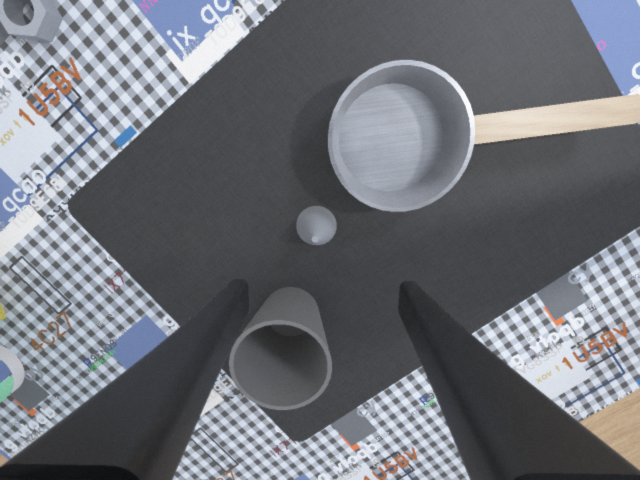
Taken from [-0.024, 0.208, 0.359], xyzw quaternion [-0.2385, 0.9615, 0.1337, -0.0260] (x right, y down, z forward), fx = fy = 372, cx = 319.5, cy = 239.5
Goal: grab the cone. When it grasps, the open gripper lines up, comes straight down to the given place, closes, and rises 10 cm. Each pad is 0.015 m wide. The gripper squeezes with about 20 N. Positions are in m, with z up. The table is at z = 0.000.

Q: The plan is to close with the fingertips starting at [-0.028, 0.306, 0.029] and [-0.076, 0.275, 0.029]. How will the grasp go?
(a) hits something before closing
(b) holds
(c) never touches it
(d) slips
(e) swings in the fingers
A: b
